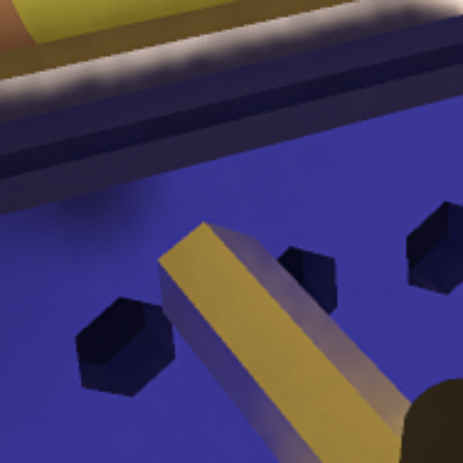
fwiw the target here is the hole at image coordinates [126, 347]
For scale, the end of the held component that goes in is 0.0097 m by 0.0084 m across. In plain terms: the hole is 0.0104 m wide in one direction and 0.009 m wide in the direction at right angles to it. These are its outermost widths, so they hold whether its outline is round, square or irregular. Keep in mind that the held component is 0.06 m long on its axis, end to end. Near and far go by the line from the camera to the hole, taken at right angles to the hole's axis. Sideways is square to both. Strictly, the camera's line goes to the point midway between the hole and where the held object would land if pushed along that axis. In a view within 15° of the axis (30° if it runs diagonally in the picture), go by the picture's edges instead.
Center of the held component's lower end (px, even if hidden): [206, 271]
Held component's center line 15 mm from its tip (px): [276, 353]
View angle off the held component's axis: 33°
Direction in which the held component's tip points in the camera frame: [-0.48, -0.44, 0.76]
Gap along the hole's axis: 10.1 mm
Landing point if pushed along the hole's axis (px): [155, 226]
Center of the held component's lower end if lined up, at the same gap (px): [174, 398]
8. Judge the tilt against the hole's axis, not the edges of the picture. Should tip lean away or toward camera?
toward
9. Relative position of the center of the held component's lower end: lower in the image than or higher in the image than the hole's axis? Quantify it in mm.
Higher, 9.4 mm
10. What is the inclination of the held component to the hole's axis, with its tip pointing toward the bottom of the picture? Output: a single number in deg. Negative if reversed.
-4
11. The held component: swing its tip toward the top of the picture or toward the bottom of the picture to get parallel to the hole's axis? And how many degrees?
Down, 4°
